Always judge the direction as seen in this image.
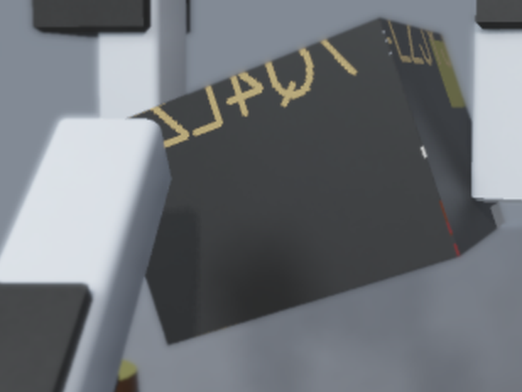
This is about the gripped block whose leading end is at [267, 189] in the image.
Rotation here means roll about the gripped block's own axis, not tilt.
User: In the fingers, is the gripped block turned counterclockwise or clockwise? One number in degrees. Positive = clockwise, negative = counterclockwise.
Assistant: -20
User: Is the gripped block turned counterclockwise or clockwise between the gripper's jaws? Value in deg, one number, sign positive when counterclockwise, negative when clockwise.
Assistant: 20
